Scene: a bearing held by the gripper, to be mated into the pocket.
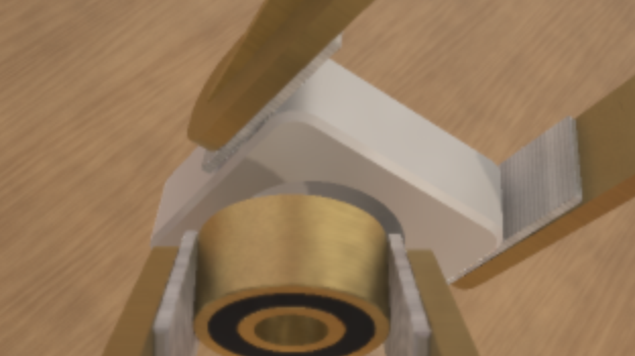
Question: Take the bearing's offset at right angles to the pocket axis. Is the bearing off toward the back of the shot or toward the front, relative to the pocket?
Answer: Toward the front
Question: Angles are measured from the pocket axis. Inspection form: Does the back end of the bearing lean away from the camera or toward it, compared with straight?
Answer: The back end leans 9° away from the camera.
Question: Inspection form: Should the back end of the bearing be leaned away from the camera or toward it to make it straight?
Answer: The back end should be leaned 9° toward the camera.
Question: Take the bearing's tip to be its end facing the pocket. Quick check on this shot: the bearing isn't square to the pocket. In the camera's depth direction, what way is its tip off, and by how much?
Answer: Toward the camera, 9°
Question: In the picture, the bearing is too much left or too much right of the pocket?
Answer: Too much left
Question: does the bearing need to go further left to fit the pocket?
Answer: no
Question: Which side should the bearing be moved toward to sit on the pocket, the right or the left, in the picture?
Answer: right
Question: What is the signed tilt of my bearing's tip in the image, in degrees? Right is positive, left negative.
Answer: -6°
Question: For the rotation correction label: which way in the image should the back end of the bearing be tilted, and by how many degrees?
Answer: Left, 6°
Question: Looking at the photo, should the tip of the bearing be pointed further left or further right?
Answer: It should be pointed further right.
